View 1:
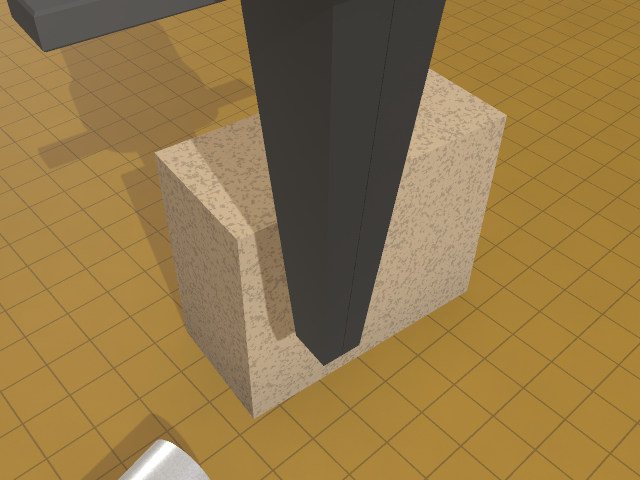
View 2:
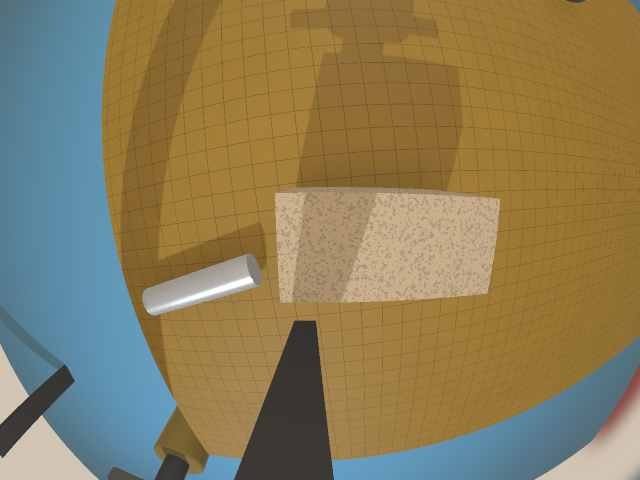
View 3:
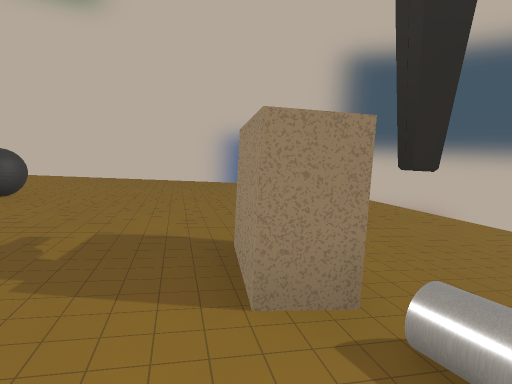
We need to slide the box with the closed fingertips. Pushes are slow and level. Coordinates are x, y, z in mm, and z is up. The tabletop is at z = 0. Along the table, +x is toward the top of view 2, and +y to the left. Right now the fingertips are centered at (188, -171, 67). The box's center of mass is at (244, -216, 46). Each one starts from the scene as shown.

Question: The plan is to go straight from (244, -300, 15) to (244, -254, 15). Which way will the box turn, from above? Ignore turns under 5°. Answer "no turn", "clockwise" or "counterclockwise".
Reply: no turn

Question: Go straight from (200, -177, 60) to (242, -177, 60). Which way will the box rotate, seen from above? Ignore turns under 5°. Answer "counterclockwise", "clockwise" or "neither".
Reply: clockwise

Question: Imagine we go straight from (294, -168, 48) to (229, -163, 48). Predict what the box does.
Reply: It slides, and turns counterclockwise by about 35° (seen from above).

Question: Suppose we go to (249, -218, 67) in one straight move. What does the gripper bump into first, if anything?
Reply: The box

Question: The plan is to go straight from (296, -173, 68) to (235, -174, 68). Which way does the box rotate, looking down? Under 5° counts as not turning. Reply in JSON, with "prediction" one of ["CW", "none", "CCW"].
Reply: {"prediction": "CCW"}

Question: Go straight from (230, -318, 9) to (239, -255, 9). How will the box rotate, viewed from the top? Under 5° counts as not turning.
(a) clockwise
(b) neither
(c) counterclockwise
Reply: b
